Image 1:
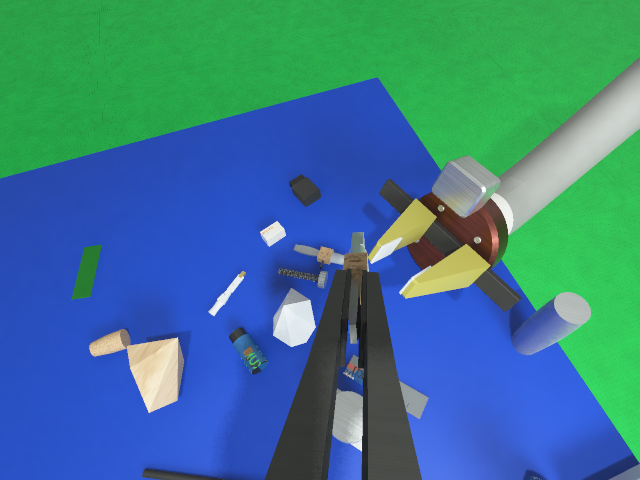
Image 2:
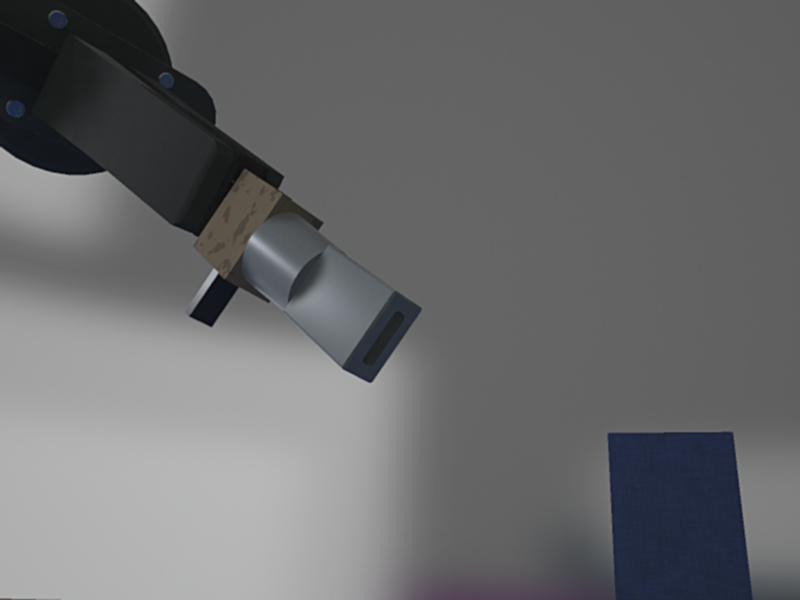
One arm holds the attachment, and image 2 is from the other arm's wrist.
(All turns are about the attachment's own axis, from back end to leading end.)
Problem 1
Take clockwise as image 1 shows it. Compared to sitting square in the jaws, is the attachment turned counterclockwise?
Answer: yes
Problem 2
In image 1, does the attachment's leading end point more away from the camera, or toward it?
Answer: away
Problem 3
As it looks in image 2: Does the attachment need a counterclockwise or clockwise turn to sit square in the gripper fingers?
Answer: counterclockwise
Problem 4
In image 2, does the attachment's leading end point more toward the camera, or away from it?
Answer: toward
